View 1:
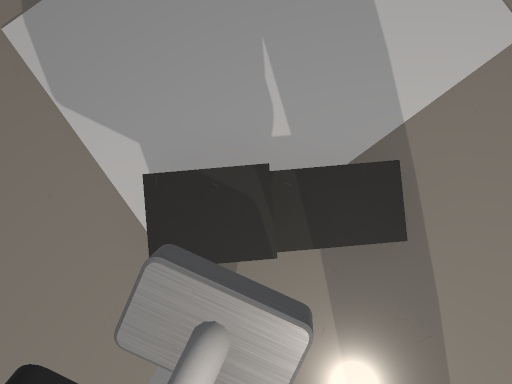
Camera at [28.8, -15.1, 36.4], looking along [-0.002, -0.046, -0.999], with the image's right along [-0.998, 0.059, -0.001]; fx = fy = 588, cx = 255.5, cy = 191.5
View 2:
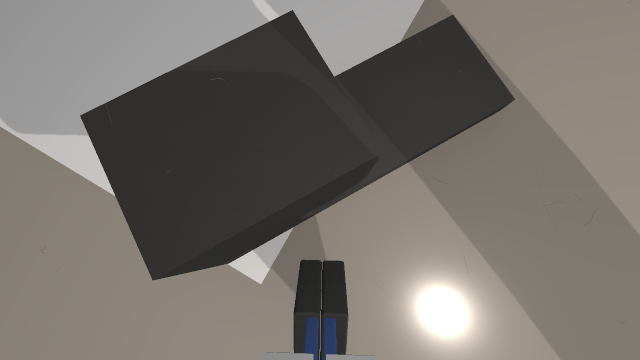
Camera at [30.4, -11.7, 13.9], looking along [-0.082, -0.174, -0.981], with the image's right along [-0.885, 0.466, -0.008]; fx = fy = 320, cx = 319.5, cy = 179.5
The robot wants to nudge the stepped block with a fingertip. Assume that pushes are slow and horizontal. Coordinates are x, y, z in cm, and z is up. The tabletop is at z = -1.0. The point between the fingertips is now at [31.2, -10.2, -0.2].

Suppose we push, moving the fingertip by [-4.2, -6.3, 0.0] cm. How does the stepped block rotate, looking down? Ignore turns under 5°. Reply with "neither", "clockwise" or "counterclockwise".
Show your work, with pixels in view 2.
The push goes from [321, 285] to [339, 116].
In view 2, it goes mostly up.
The center of mass is at [289, 149]. Projected to the push's height, it's at [293, 161].
The push's line passes right of the center of mass.
Pushing up, right of the center of mass, turns it counterclockwise.
Answer: counterclockwise
